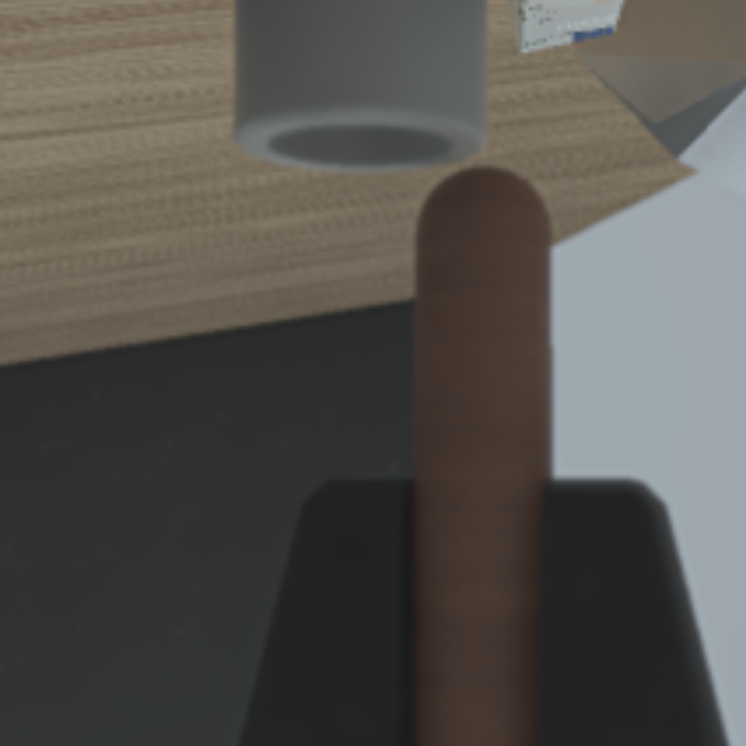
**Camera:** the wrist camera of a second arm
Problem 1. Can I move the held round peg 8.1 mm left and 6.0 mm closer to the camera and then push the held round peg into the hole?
Yes. It's already straight, so go ahead.
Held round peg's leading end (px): [483, 168]
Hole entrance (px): [360, 146]
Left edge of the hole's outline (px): [267, 146]
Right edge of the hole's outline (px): [453, 146]
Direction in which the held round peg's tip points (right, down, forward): [0.00, -1.00, 0.09]
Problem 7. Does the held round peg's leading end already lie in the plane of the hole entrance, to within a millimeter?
Yes
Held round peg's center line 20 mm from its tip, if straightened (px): [484, 467]
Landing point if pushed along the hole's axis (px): [483, 166]
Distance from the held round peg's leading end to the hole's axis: 10.0 mm
